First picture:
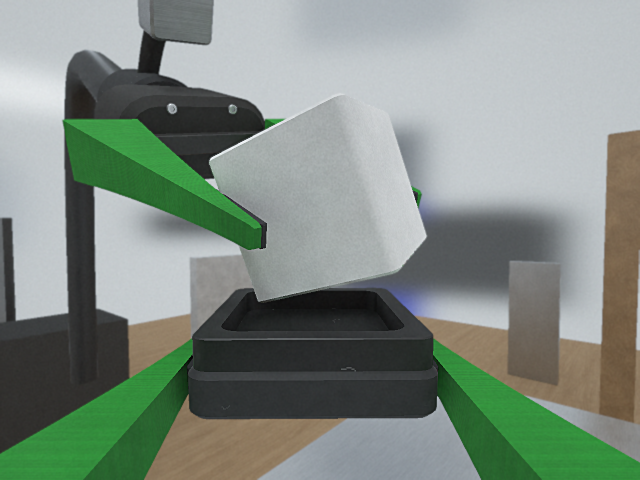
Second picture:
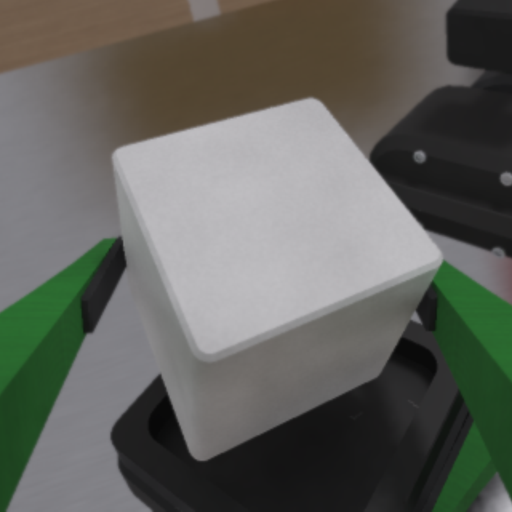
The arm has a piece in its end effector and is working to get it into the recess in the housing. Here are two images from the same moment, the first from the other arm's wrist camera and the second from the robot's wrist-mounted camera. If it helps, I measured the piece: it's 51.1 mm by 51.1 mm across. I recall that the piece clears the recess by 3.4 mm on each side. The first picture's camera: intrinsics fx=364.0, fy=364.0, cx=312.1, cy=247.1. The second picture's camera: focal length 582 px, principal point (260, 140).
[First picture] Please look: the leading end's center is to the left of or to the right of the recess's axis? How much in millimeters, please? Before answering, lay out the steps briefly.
Leading end at (348, 268), recess at (312, 306)
Gap along the axis ≈ 14.9 mm
Pushed straight in, it lands at (348, 308)
Its miss has a component of 35.8 px to the right
Scale that way ≈ 2.67 px/mm
Offset = 35.8 / 2.67 = 13.4 mm
=> Right, 13.4 mm

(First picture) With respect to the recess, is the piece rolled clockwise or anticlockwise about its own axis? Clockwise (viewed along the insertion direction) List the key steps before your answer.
Across its leading end, its midline runs from (293, 282) to (413, 252)
Matched to the recess, that would run from (285, 290) to (412, 247)
So it's rolled about 28° clockwise
=> Clockwise

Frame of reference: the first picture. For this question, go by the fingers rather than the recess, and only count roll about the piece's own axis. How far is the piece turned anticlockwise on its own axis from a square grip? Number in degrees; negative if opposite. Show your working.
Across its leading end, its midline runs from (293, 282) to (413, 252)
Square in the fingers, that would run from (310, 273) to (399, 262)
So it's rolled about 26° anticlockwise
=> 26

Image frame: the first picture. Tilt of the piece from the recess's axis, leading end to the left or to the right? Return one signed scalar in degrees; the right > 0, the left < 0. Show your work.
Leading end at (348, 268)
50 mm back along its center line: (304, 137)
If it were straight, that would be at (349, 129)
The difference has a component of 44.9 px to the left
At about 2.81 px/mm, that's 44.9 / 2.81 = 16.0 mm
Its rear end leans asin(16.0 / 50) = 19° that way, so its leading end points to the right
=> 19

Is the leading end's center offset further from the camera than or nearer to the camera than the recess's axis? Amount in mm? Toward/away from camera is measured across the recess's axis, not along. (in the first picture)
Nearer, 2.4 mm

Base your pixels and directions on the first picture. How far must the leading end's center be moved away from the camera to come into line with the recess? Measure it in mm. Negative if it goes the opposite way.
2.4
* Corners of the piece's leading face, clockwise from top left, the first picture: (259, 303), (319, 266), (425, 238), (396, 273)
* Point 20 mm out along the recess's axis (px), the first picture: (312, 254)
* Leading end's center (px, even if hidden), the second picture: (250, 324)
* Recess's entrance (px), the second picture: (292, 391)
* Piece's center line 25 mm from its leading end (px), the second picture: (258, 272)
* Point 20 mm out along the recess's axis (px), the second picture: (282, 341)
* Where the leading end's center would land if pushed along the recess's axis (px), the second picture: (259, 359)

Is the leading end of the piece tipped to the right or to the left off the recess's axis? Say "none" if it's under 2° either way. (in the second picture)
Left

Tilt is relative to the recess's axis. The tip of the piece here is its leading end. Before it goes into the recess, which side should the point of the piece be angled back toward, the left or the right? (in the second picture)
It should be angled back toward the right.

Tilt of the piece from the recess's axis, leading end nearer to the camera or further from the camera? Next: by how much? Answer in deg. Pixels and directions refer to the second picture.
Further, 14°

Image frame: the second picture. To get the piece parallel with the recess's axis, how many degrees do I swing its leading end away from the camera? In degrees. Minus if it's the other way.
-14
